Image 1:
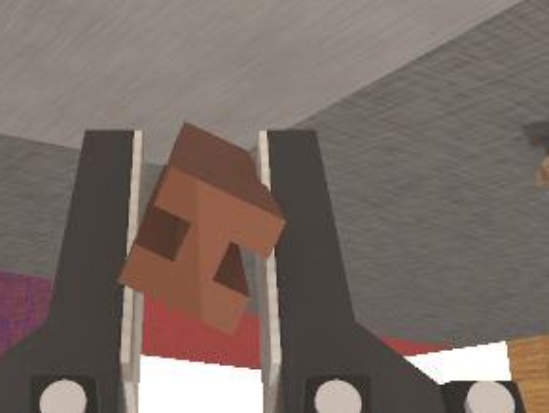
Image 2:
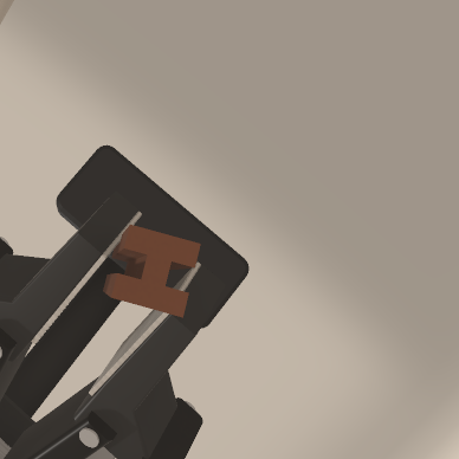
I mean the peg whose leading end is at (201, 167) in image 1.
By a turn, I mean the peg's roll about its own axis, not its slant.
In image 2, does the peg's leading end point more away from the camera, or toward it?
Toward
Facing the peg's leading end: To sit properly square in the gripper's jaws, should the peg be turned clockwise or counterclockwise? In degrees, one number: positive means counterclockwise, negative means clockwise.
-25
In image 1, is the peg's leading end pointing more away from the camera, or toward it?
Away
